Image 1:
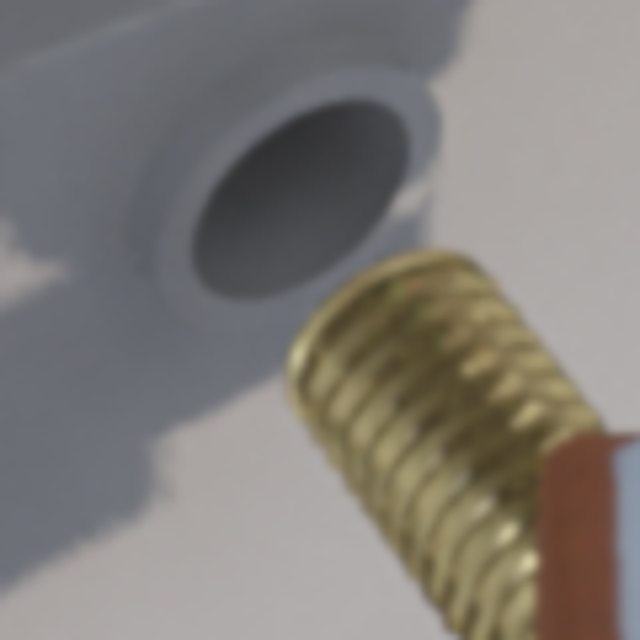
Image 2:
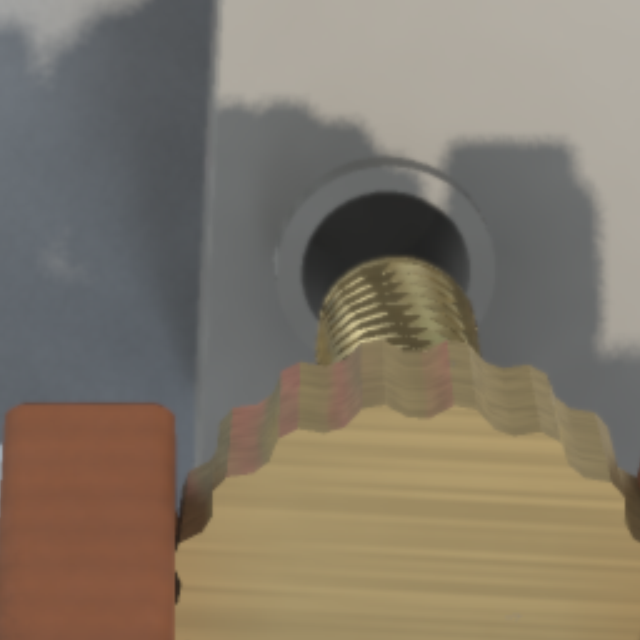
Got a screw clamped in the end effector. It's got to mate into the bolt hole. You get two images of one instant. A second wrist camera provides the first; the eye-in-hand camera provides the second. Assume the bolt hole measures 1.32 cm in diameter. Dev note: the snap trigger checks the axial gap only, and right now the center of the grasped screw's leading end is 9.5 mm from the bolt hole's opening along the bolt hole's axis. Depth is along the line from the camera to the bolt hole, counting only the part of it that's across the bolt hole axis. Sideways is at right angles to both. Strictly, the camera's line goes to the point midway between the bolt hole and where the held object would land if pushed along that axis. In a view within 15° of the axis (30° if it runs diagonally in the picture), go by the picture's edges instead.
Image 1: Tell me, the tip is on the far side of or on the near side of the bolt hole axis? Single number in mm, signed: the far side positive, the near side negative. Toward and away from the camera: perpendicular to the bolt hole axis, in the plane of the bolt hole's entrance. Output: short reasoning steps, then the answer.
Image 1: tip at (386, 335), bolt hole at (302, 201)
Image 2: tip at (396, 327), bolt hole at (385, 272)
Let g be the gap along the axis, d the offset away from image 1's camera, and s the offset to the right in image 1
s ≈ -1.1 mm
In image 1 it looks 7.6 mm out along the axis: 0.83 g + 0.56 d = 7.6
In image 2 it looks -0.3 mm across the axis (right is positive): 0.98 d - 0.19 s = -0.3
Solving: g = 9.5 mm, d = -0.5 mm
Answer: -0.5
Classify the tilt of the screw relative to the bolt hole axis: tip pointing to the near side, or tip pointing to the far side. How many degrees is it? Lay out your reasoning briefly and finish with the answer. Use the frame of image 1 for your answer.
If it were straight, the screw would be seen about 59° from end-on
It's seen about 54° from end-on
Its back end leans 59 - 54 = 5° to the near side, so its tip points to the far side
Answer: 5 deg to the far side
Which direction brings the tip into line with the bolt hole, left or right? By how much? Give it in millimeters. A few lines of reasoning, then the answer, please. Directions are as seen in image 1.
Tip at (386, 335), bolt hole at (302, 201)
Gap along the axis ≈ 9.5 mm
Pushed straight in, it lands at (282, 212)
Its miss has a component of 22.5 px left
Scale that way ≈ 19.8 px/mm
Offset = 22.5 / 19.8 = 1.1 mm
Answer: 1.1 mm right
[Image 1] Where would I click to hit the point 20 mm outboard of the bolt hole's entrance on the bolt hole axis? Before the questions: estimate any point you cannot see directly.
(529, 467)
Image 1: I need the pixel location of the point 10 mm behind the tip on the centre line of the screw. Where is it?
(487, 472)
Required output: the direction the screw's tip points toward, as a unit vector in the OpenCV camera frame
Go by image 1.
[-0.50, -0.64, 0.58]
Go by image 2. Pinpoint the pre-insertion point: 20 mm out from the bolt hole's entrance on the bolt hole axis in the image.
(407, 359)
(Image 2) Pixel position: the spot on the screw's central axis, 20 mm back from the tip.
(403, 449)
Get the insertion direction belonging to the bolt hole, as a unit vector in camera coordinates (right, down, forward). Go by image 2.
[0.00, -0.27, 0.96]
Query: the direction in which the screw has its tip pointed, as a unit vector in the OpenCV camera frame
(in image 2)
[0.05, -0.35, 0.94]
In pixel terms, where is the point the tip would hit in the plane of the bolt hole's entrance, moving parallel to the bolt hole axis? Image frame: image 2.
(386, 287)
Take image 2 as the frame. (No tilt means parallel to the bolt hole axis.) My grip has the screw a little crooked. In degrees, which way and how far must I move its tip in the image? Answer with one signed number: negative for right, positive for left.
4°
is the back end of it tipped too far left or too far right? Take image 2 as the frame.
left
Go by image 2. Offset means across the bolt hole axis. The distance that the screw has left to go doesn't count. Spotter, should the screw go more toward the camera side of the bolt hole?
Yes
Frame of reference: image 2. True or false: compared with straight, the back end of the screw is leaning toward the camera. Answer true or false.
false
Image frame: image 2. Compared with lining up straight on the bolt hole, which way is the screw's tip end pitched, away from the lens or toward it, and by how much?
Toward the lens, 4°
